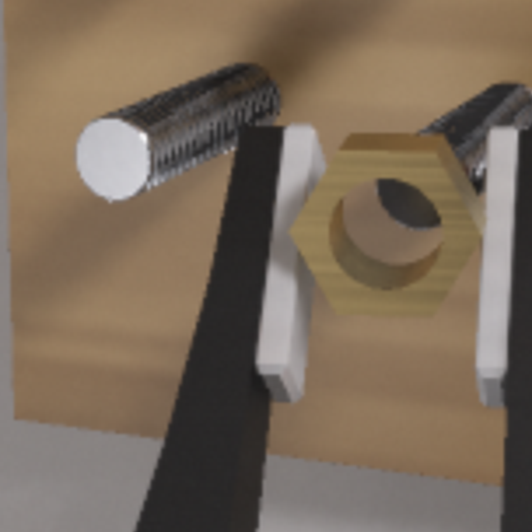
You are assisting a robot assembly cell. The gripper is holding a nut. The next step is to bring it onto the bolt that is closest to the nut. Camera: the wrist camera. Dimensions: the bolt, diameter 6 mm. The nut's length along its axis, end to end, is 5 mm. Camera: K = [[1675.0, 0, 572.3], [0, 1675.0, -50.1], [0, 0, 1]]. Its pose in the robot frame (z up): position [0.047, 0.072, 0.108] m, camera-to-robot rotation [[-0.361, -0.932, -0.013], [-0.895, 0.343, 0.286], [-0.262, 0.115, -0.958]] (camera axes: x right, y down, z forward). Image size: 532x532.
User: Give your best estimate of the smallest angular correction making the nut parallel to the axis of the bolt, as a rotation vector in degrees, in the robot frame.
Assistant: [-14, 4, 0]
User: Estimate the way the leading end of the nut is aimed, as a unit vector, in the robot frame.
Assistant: [0.08, 0.23, -0.97]
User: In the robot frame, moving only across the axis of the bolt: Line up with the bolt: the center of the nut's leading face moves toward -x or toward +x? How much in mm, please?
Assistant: 0 mm
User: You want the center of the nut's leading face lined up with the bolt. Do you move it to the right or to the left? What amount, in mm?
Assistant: 0 mm
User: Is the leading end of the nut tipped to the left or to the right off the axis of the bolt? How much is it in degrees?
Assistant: Left, 14 degrees
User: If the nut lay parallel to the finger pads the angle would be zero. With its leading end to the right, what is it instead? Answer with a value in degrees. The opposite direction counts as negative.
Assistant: 0
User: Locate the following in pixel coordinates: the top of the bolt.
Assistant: (417,186)
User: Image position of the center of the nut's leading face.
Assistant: (396,211)
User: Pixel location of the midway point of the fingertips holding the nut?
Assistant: (406,145)
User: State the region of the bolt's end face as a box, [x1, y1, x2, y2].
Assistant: [374, 141, 460, 231]
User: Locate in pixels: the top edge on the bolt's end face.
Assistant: (416,141)
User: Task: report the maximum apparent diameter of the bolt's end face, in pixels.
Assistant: 92 px
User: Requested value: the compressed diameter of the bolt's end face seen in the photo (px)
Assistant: 83 px
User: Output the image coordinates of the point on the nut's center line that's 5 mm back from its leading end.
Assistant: (385,233)
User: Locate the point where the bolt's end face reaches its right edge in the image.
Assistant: (461,189)
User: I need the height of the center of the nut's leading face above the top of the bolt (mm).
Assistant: 5 mm
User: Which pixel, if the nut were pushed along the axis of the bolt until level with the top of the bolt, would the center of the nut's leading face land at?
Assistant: (424,191)
